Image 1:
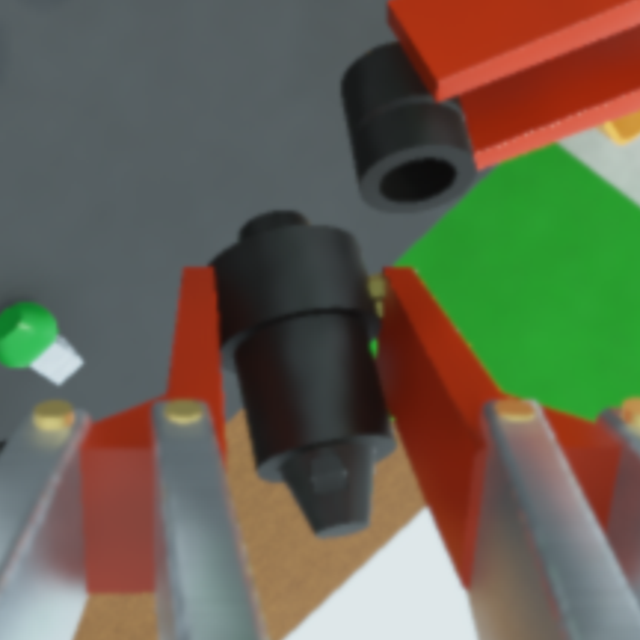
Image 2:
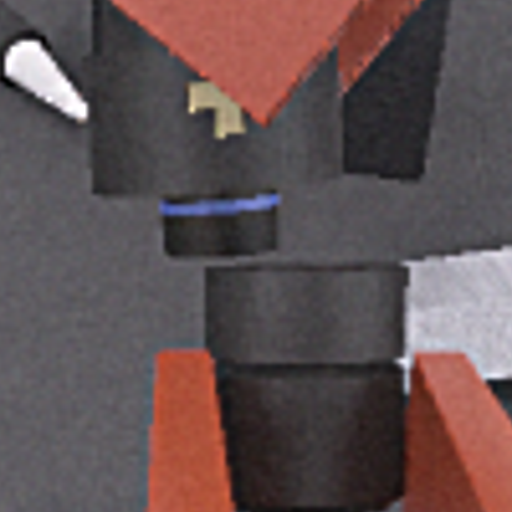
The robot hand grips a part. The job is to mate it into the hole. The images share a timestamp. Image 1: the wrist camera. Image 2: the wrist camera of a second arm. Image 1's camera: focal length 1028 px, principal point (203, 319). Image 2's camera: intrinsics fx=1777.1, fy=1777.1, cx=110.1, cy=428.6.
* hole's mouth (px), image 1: (417, 181)
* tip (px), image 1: (272, 228)
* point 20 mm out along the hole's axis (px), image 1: (440, 281)
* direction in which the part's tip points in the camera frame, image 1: [-0.17, -0.90, 0.41]
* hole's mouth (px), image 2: (305, 267)
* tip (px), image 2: (222, 252)
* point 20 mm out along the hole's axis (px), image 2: (305, 62)
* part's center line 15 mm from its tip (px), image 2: (213, 119)
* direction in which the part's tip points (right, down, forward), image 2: [0.08, 0.98, 0.20]
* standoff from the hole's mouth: 0.8 mm
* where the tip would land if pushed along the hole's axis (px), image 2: (222, 258)
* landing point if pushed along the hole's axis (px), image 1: (272, 224)

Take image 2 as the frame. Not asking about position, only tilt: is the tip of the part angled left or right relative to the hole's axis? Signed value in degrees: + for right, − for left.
3.3

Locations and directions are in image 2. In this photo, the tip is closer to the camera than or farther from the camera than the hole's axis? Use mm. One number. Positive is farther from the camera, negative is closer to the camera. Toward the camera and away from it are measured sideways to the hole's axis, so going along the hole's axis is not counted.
25.3

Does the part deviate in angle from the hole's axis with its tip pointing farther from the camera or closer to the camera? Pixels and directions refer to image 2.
farther

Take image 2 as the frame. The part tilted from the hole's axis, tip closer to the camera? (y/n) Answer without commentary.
no

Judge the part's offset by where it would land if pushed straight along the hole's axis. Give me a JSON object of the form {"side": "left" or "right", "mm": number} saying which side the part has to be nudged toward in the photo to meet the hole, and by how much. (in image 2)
{"side": "right", "mm": 8.8}

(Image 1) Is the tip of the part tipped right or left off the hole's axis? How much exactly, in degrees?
left, 4.1°

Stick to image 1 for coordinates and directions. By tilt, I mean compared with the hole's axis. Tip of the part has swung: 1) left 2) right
1
